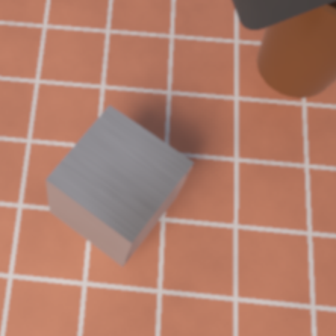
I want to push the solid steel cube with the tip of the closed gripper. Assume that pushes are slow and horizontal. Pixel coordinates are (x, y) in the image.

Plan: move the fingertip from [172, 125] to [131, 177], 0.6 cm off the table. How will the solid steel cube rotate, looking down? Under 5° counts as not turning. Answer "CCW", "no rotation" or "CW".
no rotation
